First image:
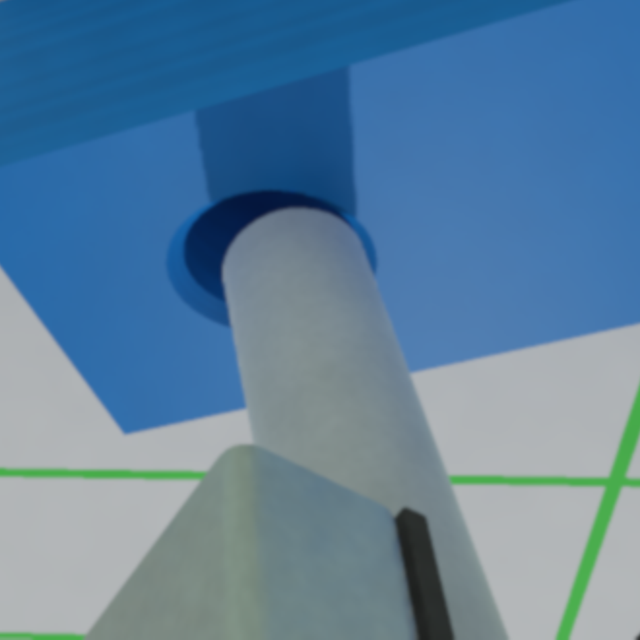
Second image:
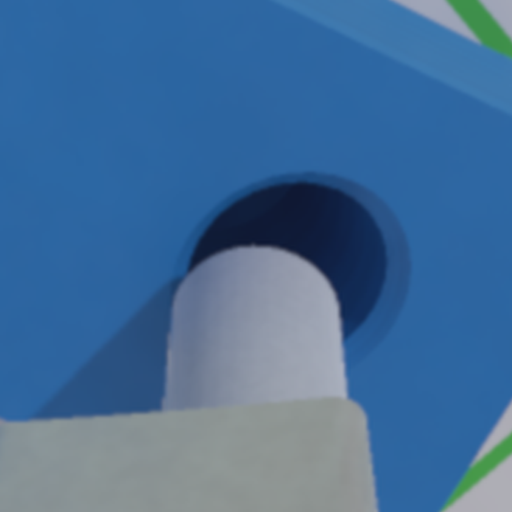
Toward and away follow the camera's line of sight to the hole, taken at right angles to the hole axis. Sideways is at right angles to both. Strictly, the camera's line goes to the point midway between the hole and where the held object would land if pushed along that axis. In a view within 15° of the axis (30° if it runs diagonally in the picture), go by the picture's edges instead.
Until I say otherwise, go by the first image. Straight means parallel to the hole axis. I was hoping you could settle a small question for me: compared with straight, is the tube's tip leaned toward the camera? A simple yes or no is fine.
No

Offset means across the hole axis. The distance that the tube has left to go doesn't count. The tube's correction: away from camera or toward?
Away from the camera.

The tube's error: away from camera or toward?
Toward the camera.

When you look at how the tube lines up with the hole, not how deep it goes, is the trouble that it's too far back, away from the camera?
No

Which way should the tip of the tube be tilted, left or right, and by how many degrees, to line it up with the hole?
Right, 7.9 degrees

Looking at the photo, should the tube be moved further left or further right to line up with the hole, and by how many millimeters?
Further left, 1.9 mm

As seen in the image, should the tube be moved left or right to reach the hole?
Left

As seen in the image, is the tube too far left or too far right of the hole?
Too far right
